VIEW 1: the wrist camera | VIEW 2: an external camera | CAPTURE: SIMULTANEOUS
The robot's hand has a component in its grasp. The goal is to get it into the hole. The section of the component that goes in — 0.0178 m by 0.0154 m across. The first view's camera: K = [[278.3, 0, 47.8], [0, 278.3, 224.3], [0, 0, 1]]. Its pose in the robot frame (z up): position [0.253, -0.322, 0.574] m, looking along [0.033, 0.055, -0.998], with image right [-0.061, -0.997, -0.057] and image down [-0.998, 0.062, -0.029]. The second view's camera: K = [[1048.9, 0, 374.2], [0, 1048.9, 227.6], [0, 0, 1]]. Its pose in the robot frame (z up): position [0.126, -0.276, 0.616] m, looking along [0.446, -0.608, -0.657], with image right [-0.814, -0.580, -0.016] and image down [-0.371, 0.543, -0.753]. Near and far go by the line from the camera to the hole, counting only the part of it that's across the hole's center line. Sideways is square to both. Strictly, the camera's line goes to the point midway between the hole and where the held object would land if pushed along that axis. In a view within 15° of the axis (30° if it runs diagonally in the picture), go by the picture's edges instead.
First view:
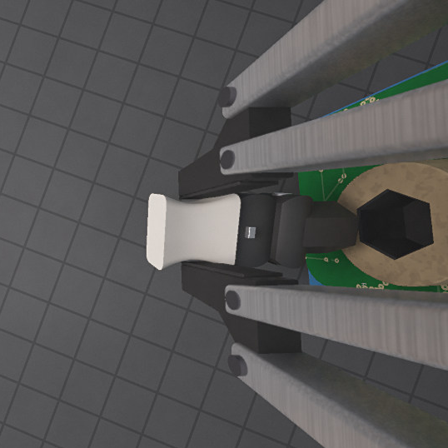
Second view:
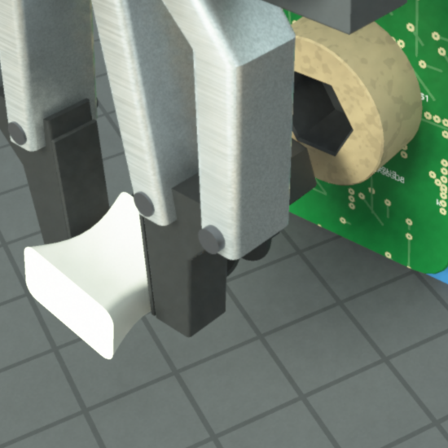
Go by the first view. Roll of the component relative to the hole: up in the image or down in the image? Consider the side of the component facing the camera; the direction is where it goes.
down
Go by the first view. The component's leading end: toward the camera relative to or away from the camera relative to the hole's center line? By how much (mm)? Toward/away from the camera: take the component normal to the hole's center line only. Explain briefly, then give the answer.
The first view: leading end at (333, 227), hole at (390, 224)
The second view: leading end at (288, 163), hole at (313, 113)
Let g be the gap along the axis, d the offset away from the first view's camera, and s the offset downward in the first view
s ≈ -0.1 mm
In the first view it looks 12.2 mm out along the axis: 0.67 g + 0.74 d = 12.2
In the second view it looks 5.1 mm across the axis (down is positive): 0.71 d + 0.71 s = 5.1
Solving: g = 10.2 mm, d = 7.3 mm
Answer: away, 7.3 mm
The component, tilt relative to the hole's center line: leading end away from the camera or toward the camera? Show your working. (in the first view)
Leading end at (333, 227)
50 mm back along its center line: (186, 230)
If it were straight, that would be at (180, 236)
The difference has a component of 5.3 px toward the camera
At about 1.26 px/mm, that's 5.3 / 1.26 = 4.2 mm
Its back end leans asin(4.2 / 50) = 5° that way, so its leading end points away from the camera
Answer: away
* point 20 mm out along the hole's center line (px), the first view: (322, 228)
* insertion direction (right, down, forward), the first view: [1.00, -0.06, -0.05]
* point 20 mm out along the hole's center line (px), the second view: (254, 159)
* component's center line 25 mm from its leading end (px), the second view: (206, 215)
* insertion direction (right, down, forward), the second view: [0.58, -0.54, 0.61]
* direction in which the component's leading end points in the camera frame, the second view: [0.61, -0.46, 0.64]
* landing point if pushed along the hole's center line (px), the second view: (315, 141)
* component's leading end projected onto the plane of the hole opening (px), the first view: (364, 225)
